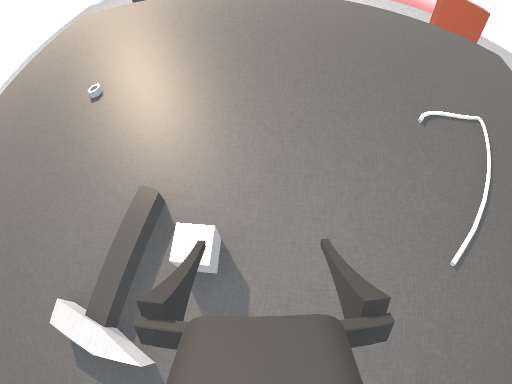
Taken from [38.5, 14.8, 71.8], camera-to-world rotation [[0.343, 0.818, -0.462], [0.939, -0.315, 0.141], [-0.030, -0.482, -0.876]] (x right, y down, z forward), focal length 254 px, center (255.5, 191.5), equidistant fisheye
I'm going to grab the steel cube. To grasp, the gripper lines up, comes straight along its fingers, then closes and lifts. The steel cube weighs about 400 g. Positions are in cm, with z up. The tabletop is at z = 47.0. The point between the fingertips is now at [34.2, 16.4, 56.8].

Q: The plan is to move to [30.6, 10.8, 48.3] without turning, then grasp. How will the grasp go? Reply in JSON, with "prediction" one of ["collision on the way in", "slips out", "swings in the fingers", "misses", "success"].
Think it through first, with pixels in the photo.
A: Open fingertips: [161, 253] and [232, 255]
Their height above the table: 1.3 cm
Way in: clear.
The fingers overlap it by 2.4 cm from their tips.
Width at the pads: 3.8 cm
Once gripped, the pads press on it head-on.
Weight: about 400 g
Center of mass: [197, 249]
The pads can hold that.
Answer: {"prediction": "success"}

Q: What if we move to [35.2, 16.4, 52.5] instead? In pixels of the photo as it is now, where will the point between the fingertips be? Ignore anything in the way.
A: [268, 271]

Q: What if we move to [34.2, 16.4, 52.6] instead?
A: [263, 259]
